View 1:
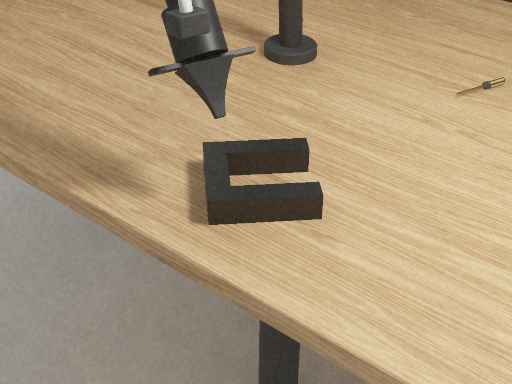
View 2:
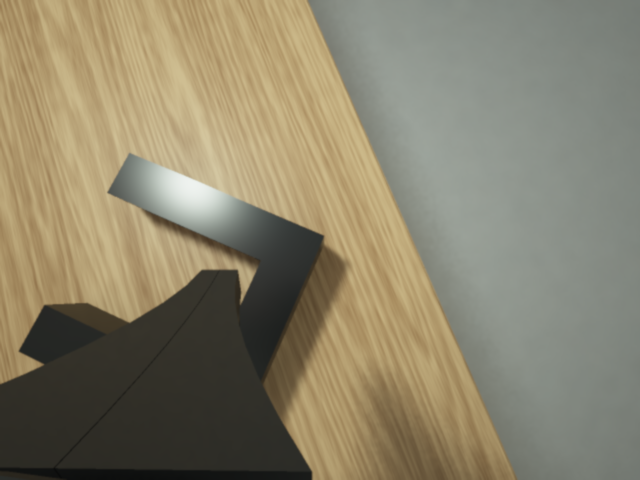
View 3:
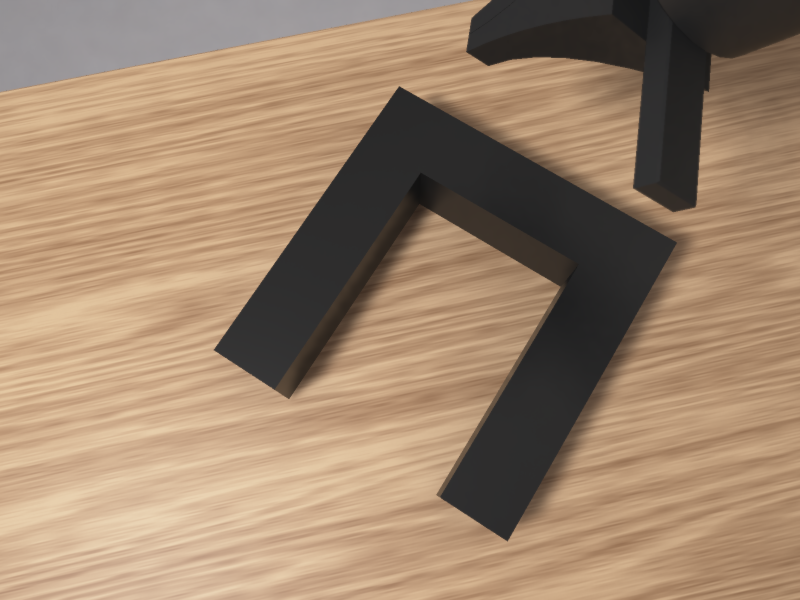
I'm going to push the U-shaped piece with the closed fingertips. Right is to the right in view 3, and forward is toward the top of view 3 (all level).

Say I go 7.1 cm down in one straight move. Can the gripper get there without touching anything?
Yes
